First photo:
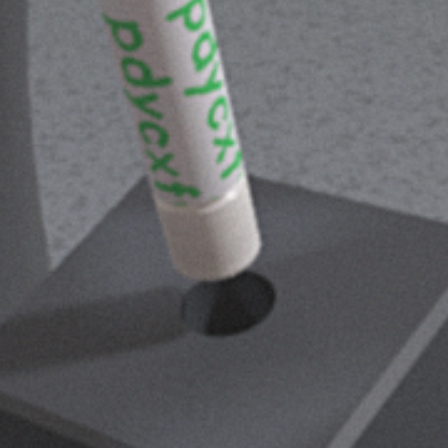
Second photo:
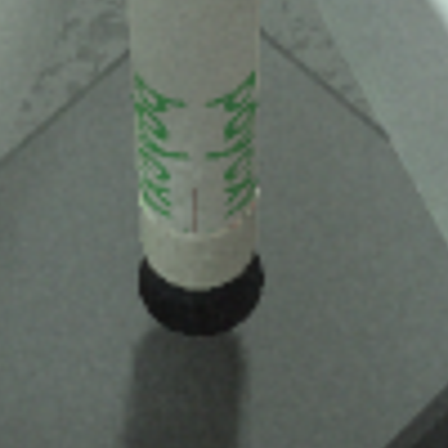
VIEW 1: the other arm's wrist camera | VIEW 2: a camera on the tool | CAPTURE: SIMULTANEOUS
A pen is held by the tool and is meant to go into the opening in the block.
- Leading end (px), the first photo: (217, 257)
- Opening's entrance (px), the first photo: (227, 302)
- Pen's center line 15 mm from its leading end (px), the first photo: (185, 133)
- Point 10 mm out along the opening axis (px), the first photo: (208, 227)
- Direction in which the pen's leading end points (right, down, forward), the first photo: [0.27, 0.66, 0.70]
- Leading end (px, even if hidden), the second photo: (199, 242)
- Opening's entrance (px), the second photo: (201, 278)
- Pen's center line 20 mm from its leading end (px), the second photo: (196, 114)
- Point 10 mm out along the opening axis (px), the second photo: (200, 220)
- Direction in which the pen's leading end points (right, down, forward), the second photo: [-0.04, 0.57, 0.82]
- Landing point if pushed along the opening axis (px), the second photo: (200, 277)
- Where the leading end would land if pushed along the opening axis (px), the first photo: (228, 301)
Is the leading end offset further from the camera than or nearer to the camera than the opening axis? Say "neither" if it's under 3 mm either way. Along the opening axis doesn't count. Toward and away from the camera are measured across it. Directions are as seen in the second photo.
neither
